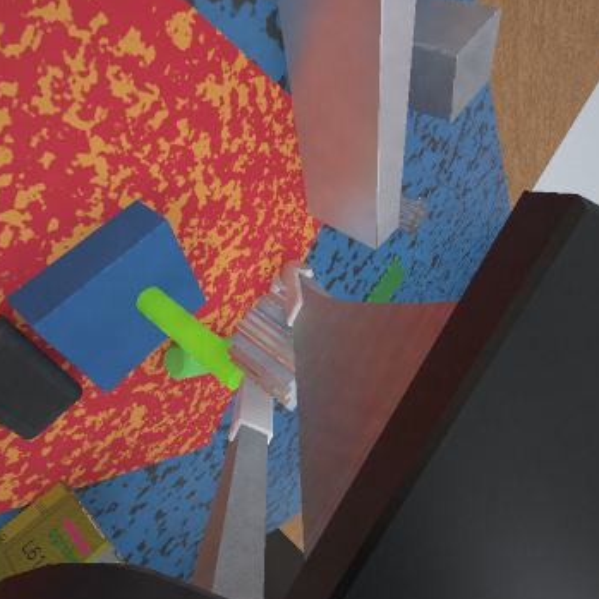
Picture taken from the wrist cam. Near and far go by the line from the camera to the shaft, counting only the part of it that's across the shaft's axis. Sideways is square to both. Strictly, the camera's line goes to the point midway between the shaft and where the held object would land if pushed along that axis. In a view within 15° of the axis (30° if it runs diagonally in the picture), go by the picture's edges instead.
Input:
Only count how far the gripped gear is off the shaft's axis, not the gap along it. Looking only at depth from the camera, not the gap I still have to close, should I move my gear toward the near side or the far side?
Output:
Toward the far side.

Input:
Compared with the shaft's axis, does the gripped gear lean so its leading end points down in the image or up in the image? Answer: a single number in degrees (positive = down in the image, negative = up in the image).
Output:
0
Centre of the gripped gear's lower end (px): [260, 328]
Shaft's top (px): [240, 375]
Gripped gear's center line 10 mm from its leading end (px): [283, 345]
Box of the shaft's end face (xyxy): [228, 361, 252, 389]
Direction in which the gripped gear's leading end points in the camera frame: [-0.73, -0.47, 0.49]
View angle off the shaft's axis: 64°
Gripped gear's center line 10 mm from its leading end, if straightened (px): [283, 345]
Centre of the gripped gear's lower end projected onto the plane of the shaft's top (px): [260, 327]
